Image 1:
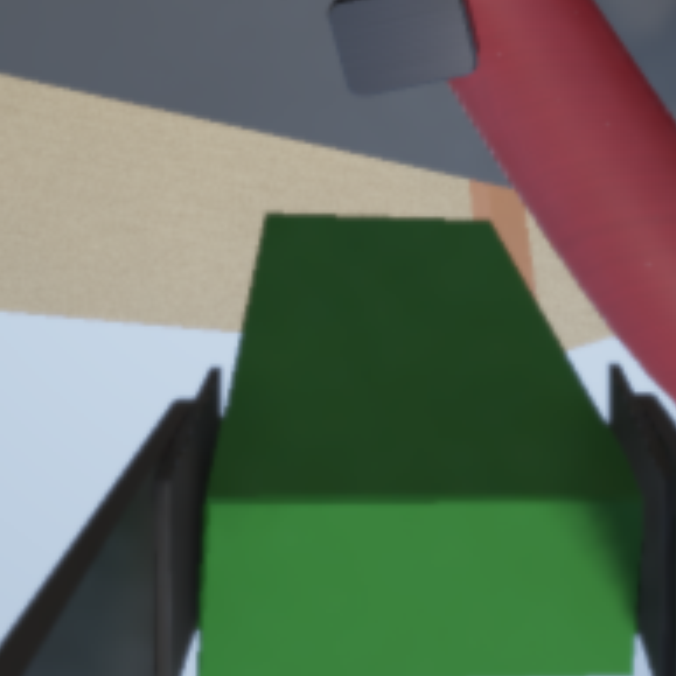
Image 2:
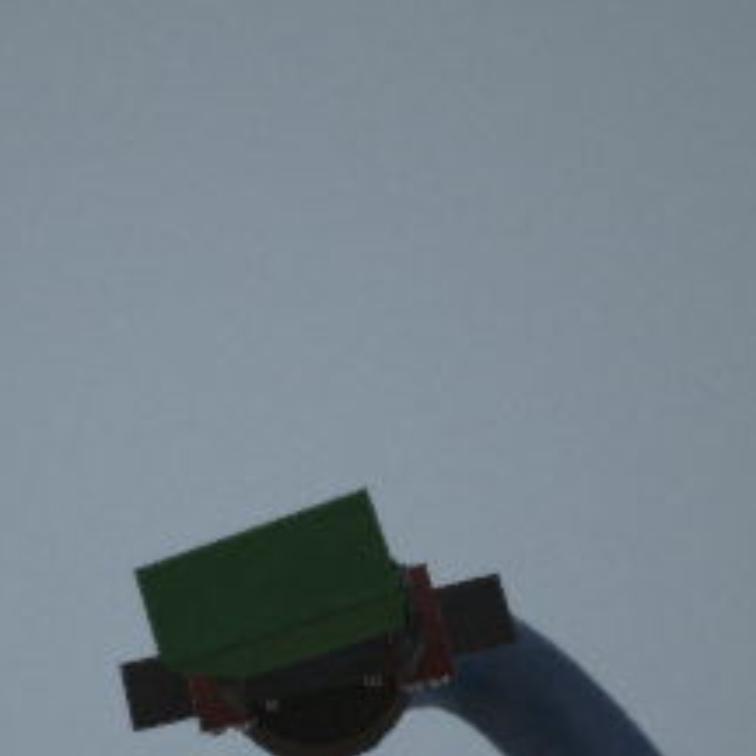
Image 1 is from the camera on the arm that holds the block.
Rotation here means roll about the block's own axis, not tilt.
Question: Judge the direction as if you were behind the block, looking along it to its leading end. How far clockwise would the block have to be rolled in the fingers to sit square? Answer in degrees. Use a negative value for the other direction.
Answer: -4.1
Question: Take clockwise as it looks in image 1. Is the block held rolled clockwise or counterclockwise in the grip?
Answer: Clockwise
